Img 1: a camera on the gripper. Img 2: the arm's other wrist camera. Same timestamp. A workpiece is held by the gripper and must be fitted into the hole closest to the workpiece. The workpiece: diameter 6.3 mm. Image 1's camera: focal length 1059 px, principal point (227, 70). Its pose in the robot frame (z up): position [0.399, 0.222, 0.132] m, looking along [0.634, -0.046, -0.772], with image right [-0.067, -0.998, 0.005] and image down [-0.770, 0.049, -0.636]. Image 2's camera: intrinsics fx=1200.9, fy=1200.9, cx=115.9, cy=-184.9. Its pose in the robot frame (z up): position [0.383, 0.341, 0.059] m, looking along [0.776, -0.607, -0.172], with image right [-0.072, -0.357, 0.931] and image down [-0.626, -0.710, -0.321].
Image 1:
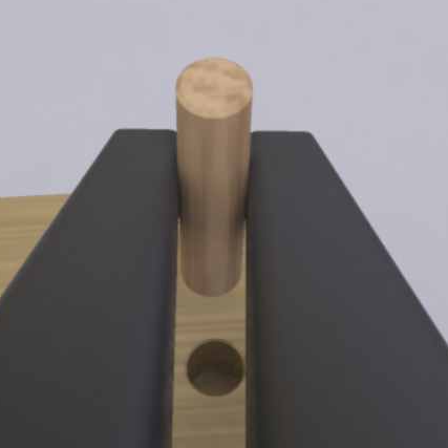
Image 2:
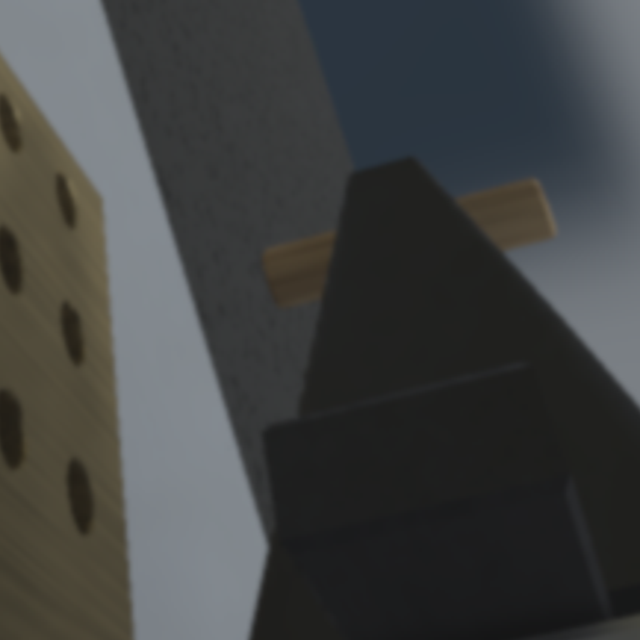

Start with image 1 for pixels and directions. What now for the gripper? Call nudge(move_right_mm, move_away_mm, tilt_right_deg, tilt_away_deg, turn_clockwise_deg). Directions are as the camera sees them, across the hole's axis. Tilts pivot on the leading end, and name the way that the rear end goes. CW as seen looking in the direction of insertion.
nudge(0.3, 0.0, -1, 0, 0)
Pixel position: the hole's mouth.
(215, 367)
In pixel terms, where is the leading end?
(211, 271)
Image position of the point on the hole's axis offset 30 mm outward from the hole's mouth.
(213, 237)
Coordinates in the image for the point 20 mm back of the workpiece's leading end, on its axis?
(213, 157)
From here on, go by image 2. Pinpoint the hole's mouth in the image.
(73, 333)
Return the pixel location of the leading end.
(270, 279)
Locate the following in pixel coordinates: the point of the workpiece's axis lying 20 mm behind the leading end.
(450, 232)
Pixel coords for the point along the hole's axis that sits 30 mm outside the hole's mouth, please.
(330, 265)
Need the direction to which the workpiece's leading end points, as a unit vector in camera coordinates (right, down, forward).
[-0.94, 0.31, 0.16]
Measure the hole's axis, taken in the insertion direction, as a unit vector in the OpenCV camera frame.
[-0.93, 0.32, 0.17]
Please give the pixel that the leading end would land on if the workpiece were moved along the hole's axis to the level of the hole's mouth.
(72, 332)
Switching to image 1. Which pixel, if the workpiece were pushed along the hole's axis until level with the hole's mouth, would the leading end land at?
(212, 367)
